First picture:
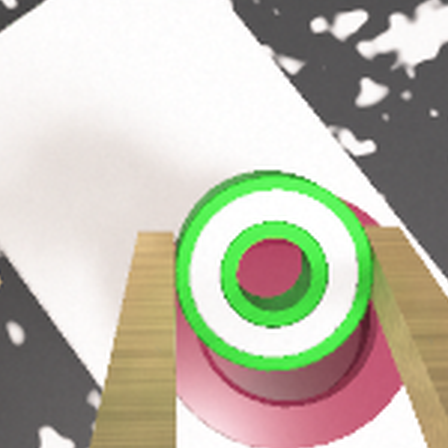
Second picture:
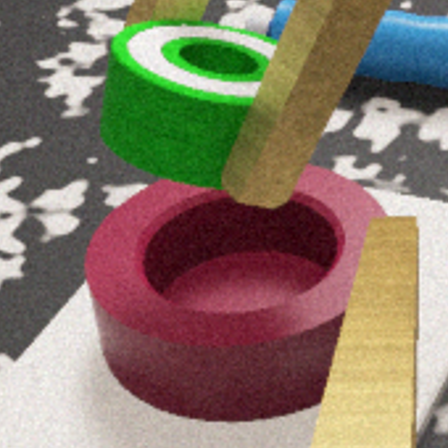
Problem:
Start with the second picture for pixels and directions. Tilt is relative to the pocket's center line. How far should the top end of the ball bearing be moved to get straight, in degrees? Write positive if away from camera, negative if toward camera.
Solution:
-8°
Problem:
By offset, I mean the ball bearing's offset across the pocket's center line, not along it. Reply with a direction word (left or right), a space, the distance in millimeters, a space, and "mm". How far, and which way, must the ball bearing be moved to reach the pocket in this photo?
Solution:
right 3 mm
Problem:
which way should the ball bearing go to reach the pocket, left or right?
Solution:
right
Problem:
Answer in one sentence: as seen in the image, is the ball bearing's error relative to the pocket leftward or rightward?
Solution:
Its error is leftward.
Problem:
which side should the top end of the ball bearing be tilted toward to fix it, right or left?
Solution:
left
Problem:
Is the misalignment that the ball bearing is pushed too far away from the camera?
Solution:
No
